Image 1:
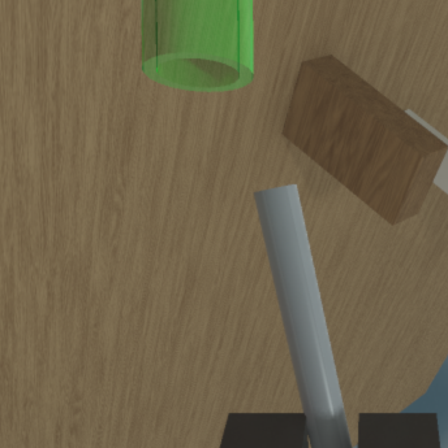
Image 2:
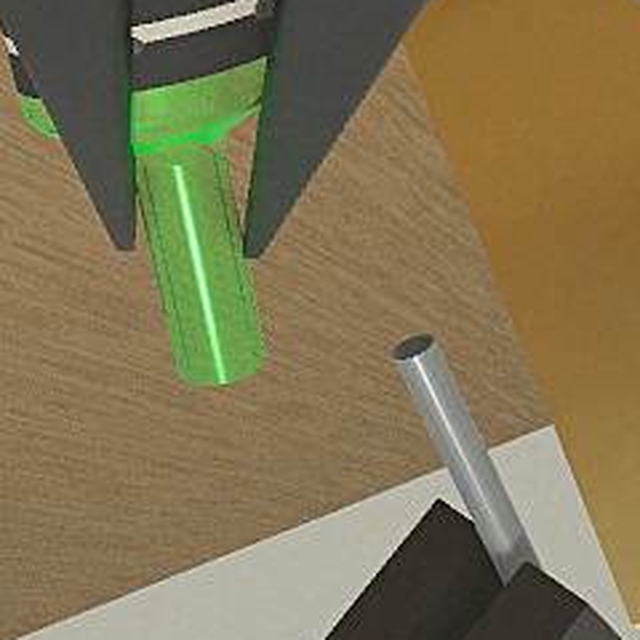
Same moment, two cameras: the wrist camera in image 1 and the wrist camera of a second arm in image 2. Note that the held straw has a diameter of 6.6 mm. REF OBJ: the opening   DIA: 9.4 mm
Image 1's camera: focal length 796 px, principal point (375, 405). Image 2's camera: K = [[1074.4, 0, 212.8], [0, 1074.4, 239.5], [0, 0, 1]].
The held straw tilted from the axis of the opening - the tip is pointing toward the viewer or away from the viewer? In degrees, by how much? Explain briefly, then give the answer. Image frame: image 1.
If it were straight, the held straw would be seen about 78° from end-on
It's seen about 89° from end-on
Its rear end leans 89 - 78 = 11° away from the viewer, so its tip points toward the viewer
Answer: Toward, 11°
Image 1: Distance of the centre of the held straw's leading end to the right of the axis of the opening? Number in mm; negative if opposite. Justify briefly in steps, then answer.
Tip at (274, 188), opening at (198, 73)
Gap along the axis ≈ 7.1 mm
Pushed straight in, it lands at (274, 140)
Its miss has a component of 74.1 px to the right
Scale that way ≈ 7.66 px/mm
Offset = 74.1 / 7.66 = 9.7 mm
Answer: 9.7
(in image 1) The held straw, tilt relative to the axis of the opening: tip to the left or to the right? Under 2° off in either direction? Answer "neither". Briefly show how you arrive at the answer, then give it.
Tip at (274, 188)
30 mm back along its center line: (316, 378)
If it were straight, that would be at (276, 387)
The difference has a component of 42.5 px to the right
At about 6.4 px/mm, that's 42.5 / 6.4 = 6.6 mm
Its rear end leans asin(6.6 / 30) = 13° that way, so its tip points to the left
Answer: Left
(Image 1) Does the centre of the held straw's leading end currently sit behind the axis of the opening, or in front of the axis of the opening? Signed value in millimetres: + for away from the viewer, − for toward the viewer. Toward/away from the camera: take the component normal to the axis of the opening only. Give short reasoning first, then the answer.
Image 1: tip at (274, 188), opening at (198, 73)
Image 2: tip at (412, 347), opening at (221, 362)
Let g be the gap along the axis, d the offset away from image 1's camera, and s the offset to the right in image 1
s ≈ 9.7 mm
In image 1 it looks 15.2 mm out along the axis: 0.95 g + 0.33 d - 0.02 s = 15.2
In image 2 it looks 27.9 mm across the axis (right is positive): 0.85 d + 0.52 s = 27.9
Solving: g = 6.9 mm, d = 26.9 mm
Answer: 26.9
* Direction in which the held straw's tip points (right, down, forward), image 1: [-0.19, -0.95, -0.26]
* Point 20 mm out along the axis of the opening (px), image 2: (247, 482)
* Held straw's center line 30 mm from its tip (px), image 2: (491, 509)
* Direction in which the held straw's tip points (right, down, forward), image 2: [-0.45, -0.86, -0.25]
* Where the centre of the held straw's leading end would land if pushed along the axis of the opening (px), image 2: (406, 304)
